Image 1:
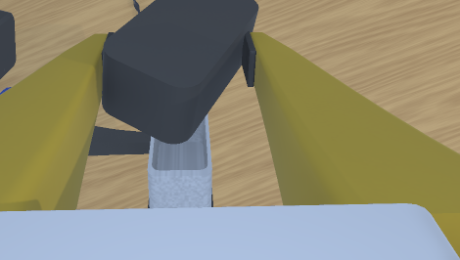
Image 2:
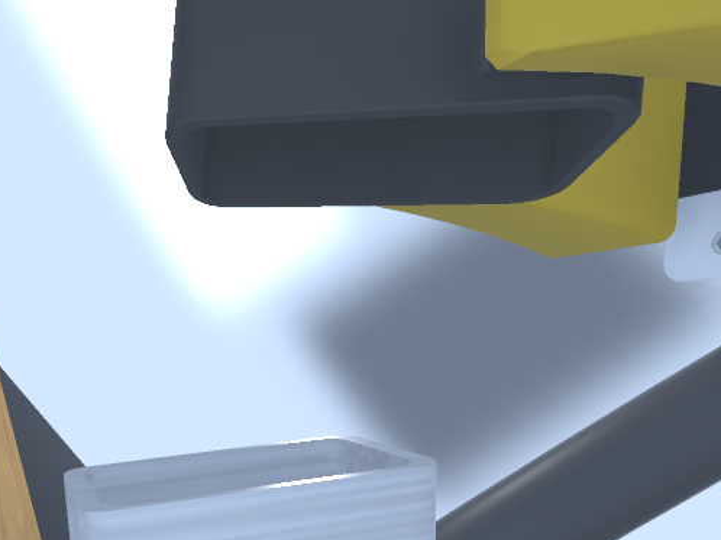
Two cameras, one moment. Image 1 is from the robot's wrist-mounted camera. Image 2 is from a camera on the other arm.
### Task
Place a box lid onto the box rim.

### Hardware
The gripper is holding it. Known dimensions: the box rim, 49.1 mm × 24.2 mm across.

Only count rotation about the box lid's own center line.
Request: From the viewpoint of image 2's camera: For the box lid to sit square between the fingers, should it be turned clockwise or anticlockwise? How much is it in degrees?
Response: 29 degrees clockwise
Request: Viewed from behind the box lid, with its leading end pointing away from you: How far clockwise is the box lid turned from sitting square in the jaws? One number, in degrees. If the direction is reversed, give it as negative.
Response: +29
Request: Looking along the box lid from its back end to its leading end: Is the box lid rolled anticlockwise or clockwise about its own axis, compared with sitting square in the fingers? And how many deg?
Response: 29 degrees clockwise
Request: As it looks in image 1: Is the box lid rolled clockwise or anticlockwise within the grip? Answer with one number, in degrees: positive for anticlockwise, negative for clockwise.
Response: -29
